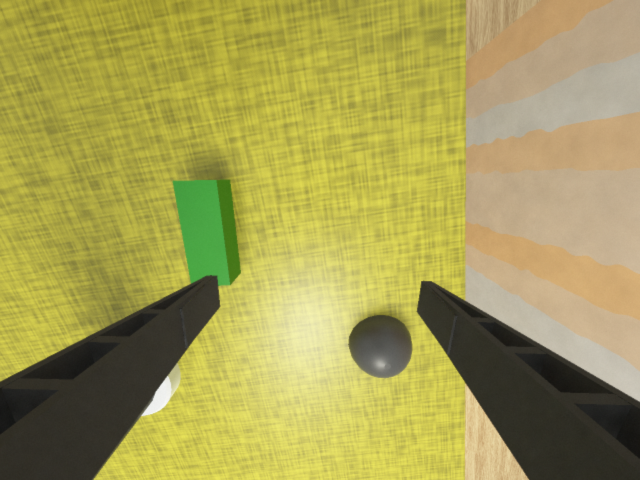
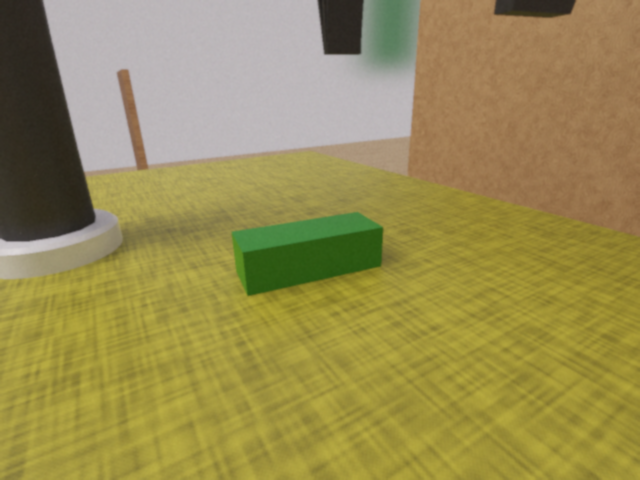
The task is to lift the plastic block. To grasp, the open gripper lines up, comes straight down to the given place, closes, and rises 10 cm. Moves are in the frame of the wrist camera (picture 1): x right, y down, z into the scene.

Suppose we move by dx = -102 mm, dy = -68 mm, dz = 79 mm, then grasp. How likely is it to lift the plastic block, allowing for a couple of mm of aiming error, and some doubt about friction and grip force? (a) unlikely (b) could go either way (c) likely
a

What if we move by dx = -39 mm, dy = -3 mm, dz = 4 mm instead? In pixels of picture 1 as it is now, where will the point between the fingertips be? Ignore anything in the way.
(232, 284)

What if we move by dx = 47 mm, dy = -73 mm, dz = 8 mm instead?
(418, 133)

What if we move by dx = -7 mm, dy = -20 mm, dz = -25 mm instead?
(297, 250)

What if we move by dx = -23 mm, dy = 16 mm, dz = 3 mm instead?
(266, 326)
